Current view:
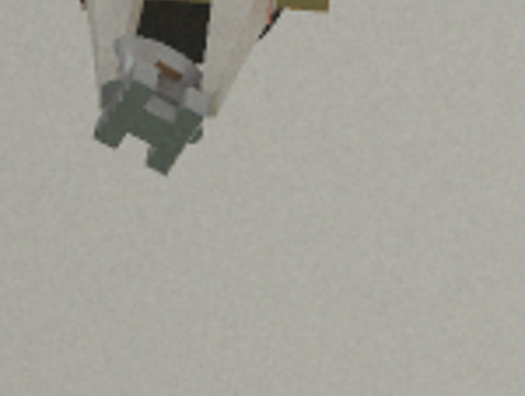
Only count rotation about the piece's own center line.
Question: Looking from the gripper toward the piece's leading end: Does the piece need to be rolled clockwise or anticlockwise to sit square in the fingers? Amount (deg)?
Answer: 28° clockwise
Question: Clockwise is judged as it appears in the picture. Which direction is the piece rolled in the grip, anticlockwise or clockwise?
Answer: clockwise
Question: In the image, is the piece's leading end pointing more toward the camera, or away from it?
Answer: toward
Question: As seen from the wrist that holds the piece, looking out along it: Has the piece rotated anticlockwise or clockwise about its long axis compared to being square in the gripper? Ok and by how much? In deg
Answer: 28° anticlockwise
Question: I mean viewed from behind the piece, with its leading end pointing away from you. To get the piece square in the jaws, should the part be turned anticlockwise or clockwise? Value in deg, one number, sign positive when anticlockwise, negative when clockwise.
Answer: -28
